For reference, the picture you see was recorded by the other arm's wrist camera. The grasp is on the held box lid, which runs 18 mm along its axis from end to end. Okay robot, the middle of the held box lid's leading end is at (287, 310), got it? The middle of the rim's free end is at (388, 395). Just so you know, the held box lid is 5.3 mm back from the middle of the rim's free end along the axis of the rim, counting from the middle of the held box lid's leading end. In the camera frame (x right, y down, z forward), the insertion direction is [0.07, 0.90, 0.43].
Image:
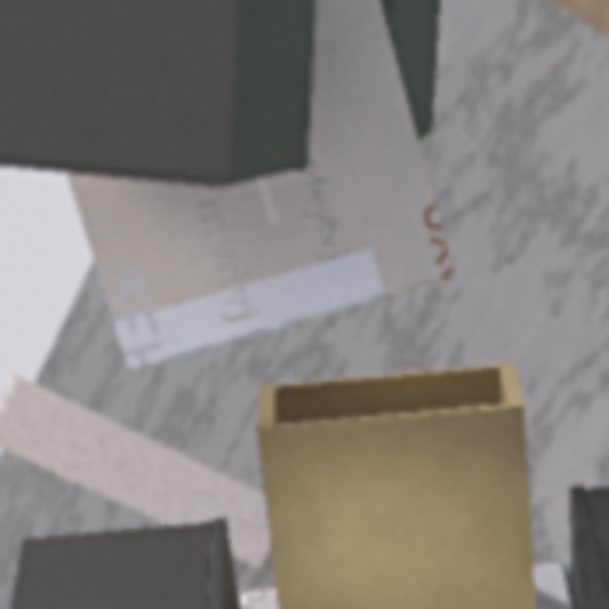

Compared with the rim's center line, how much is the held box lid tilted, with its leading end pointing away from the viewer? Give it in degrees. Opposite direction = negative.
-10
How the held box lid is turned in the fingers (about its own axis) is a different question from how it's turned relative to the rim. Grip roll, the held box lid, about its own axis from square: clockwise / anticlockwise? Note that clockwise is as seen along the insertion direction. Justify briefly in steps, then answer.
Across its leading end, its midline runs from (131, 356) to (442, 265)
Square in the fingers, that would run from (141, 344) to (440, 276)
So it's rolled about 21° anticlockwise
Answer: anticlockwise
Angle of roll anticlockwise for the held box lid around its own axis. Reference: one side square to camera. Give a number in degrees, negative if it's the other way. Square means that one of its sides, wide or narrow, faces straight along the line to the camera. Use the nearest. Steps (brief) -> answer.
Across its leading end, its midline runs from (131, 356) to (442, 265)
Square to the camera, that would run from (131, 356) to (442, 266)
So it's rolled about 1° anticlockwise
Answer: 1
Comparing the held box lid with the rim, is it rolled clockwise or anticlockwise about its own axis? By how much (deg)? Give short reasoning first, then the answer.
Across its leading end, its midline runs from (131, 356) to (442, 265)
Matched to the rim, that would run from (132, 353) to (443, 268)
So it's rolled about 7° anticlockwise
Answer: 7° anticlockwise
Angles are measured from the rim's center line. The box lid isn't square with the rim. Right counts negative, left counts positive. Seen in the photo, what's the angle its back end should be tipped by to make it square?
-10°
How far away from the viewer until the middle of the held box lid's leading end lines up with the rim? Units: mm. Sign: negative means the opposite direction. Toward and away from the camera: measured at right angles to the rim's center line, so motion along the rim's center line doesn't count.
-2.2
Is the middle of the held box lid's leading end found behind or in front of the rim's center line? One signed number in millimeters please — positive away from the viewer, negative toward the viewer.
2.2
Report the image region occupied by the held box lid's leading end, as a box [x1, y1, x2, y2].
[130, 255, 454, 372]
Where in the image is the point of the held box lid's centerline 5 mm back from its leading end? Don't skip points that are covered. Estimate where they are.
(264, 232)
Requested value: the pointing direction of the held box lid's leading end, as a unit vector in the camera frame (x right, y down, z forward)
[0.26, 0.93, 0.27]
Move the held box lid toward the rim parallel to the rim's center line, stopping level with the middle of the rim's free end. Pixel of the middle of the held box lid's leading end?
(296, 390)
